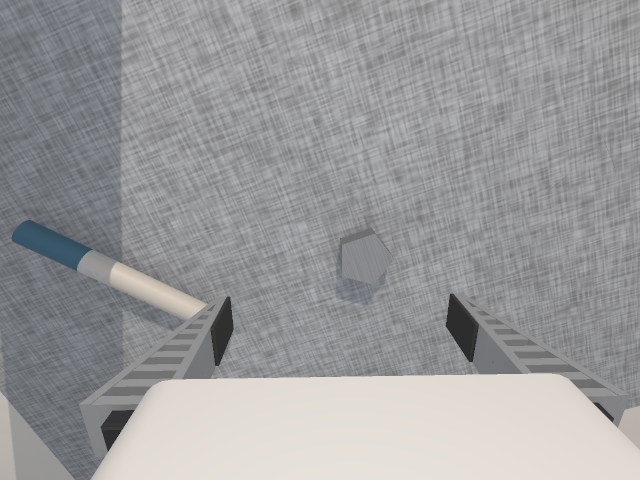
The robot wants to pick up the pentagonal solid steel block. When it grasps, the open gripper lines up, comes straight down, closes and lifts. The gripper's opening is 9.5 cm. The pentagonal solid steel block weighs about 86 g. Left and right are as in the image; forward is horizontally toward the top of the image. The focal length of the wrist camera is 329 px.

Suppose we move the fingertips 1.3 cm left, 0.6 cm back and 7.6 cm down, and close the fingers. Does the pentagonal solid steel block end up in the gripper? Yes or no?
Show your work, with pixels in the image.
Open fingertips: [241, 260] and [384, 258]
Their height above the table: 0.5 cm
Way in: a finger hits the pentagonal solid steel block at [386, 268].
Answer: No

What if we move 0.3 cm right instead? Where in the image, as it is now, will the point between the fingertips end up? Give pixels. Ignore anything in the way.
[347, 311]

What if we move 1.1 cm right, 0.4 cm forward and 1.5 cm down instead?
[360, 287]

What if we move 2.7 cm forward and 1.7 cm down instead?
[338, 241]

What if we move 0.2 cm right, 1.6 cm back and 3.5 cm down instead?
[338, 302]
